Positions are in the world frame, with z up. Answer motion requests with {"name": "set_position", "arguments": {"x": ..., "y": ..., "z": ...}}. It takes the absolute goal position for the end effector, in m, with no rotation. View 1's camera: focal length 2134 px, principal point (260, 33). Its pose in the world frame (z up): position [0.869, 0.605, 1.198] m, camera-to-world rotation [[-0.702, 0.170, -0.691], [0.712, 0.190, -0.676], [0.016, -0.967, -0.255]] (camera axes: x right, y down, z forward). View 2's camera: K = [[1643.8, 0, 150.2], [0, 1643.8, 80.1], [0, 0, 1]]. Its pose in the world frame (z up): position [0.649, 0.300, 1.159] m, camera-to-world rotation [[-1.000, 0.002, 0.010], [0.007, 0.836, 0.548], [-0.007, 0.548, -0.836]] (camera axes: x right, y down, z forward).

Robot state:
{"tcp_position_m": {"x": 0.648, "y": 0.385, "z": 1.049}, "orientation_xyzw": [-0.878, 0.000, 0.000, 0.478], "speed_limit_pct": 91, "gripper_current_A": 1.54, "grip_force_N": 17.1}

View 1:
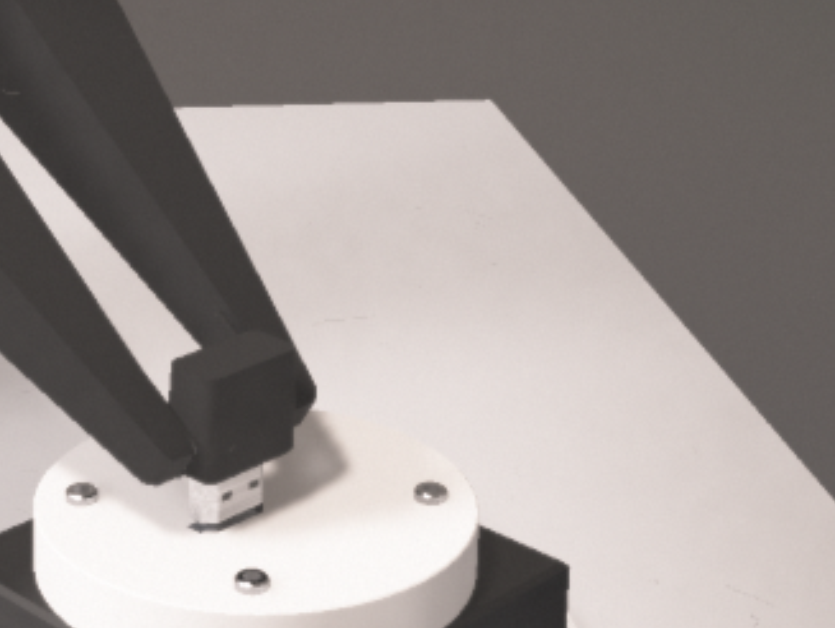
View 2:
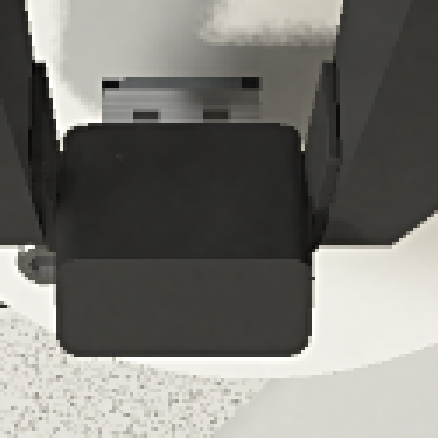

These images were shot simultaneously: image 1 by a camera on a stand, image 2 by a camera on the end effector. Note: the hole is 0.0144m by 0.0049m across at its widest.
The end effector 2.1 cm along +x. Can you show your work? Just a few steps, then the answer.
Now at {"x": 0.648, "y": 0.385, "z": 1.049}
Move by {"x": 0.021, "y": 0.000, "z": 0.000}
x: 0.648 + 0.021 = 0.669
y: 0.385 + 0.000 = 0.385
z: 1.049 + 0.000 = 1.049
Final answer: {"name": "set_position", "arguments": {"x": 0.669, "y": 0.385, "z": 1.049}}
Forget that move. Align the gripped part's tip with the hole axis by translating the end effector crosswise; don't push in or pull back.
{"name": "set_position", "arguments": {"x": 0.648, "y": 0.385, "z": 1.049}}
